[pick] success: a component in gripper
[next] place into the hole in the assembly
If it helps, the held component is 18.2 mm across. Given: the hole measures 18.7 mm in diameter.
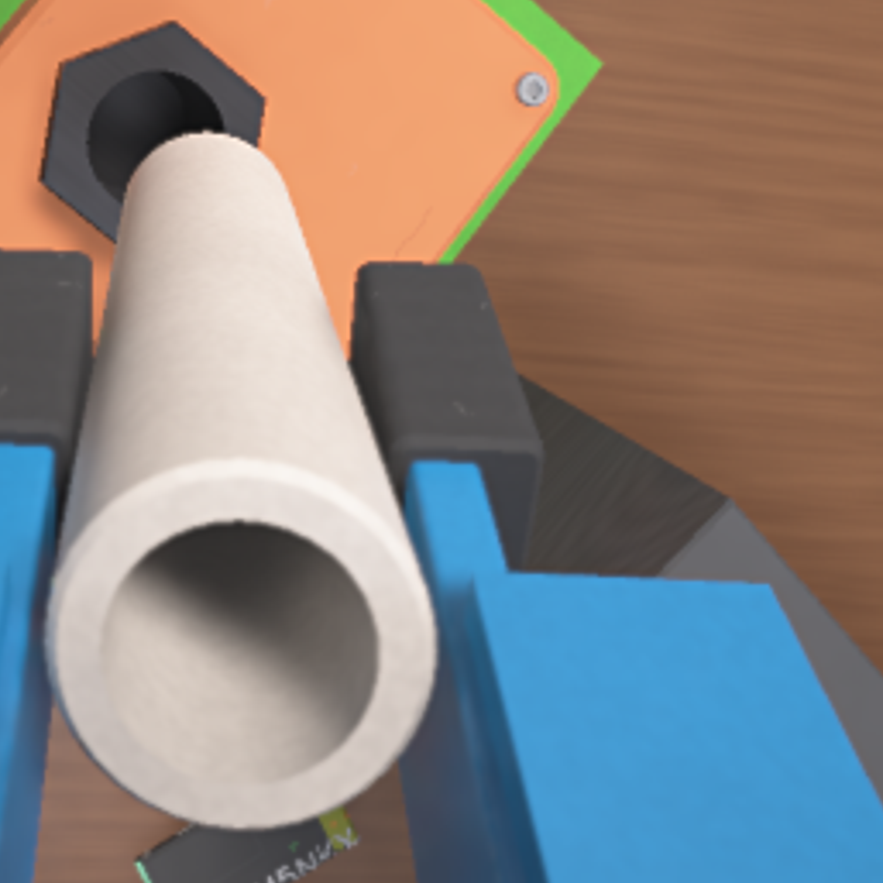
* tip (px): [206, 215]
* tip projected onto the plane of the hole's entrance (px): [153, 179]
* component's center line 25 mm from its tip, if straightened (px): [270, 258]
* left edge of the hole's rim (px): [86, 142]
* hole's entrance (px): [156, 141]

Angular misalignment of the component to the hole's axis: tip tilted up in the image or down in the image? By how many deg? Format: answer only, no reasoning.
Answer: 6° up

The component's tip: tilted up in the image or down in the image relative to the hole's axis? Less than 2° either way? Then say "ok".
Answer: up
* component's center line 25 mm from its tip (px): [212, 286]

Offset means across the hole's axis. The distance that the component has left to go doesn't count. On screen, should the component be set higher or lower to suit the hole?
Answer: higher

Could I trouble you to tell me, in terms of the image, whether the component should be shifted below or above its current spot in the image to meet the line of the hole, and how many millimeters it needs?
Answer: Above, 5.0 mm

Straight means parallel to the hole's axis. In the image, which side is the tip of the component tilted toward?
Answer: Right
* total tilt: 13°
